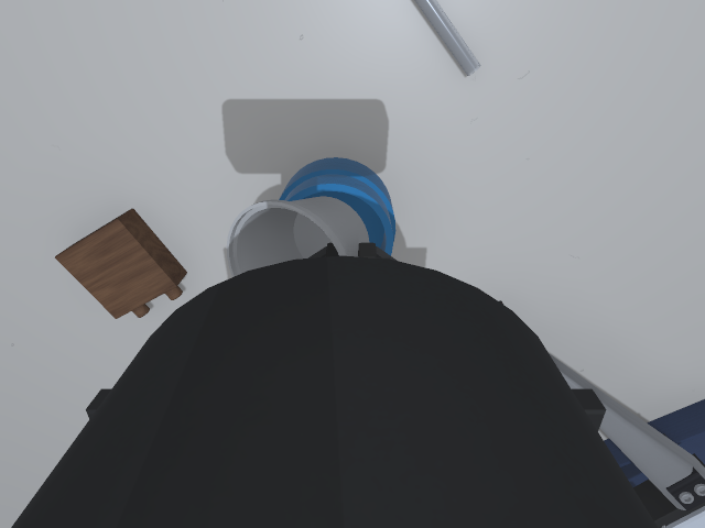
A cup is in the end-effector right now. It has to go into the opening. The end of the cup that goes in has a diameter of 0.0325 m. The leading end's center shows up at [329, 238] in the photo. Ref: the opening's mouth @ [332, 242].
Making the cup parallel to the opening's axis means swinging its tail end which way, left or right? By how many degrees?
Right, 25°

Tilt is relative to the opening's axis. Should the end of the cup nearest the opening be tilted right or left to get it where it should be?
left

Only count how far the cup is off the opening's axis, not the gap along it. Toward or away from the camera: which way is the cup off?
Toward the camera

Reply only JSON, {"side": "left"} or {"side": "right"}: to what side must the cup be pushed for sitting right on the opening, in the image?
{"side": "right"}

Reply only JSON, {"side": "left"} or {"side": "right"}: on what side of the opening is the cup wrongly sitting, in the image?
{"side": "left"}
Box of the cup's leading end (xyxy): [293, 196, 369, 277]
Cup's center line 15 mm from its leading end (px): [309, 253]
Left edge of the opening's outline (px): [279, 235]
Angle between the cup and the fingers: 25°
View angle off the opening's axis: 25°
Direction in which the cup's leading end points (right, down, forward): [0.42, -0.38, 0.82]
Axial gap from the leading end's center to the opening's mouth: 7 mm
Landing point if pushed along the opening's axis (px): [330, 230]
